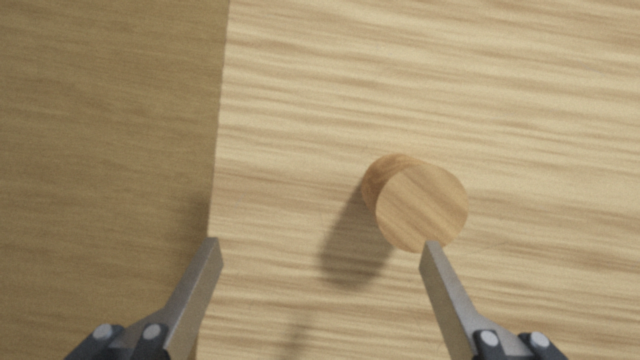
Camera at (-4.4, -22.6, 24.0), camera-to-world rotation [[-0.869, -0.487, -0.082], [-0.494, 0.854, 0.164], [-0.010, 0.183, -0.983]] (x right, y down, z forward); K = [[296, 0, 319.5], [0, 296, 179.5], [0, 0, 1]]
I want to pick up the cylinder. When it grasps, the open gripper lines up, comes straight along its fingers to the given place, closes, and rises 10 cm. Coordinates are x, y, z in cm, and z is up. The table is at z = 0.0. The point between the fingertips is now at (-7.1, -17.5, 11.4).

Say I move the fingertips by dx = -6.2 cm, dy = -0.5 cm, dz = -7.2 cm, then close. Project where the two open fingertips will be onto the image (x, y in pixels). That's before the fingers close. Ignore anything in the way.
(337, 243) and (465, 245)

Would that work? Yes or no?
No

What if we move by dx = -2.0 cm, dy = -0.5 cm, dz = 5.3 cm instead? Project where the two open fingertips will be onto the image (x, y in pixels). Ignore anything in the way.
(228, 347) and (552, 353)

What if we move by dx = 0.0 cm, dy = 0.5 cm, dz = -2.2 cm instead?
(231, 242) and (402, 244)
